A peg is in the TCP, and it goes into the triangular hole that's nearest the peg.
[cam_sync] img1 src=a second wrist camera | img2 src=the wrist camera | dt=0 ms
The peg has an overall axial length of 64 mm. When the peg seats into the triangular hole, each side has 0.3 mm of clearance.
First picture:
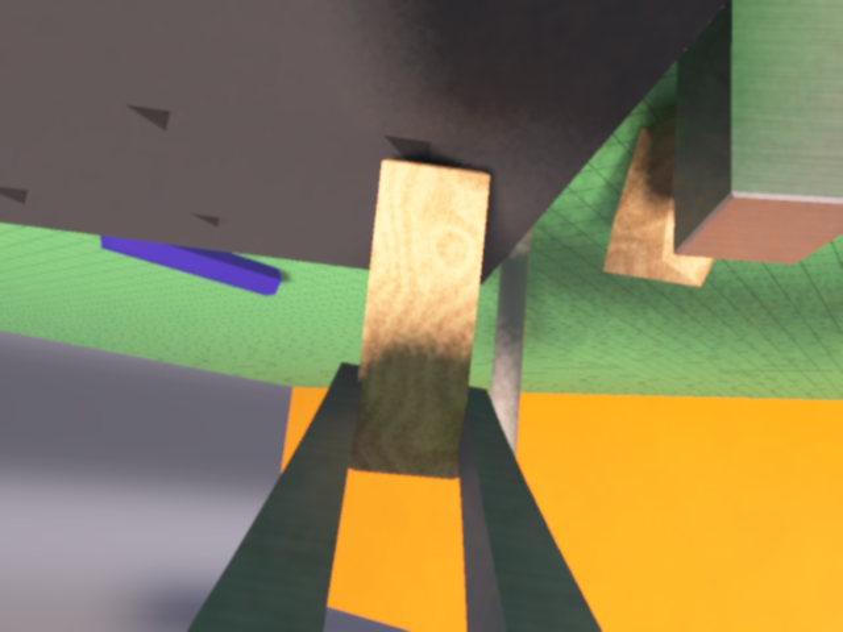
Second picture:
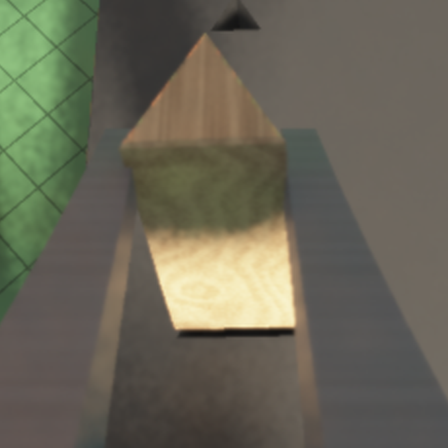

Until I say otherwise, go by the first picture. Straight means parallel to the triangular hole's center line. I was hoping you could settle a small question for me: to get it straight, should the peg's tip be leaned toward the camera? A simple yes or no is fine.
No
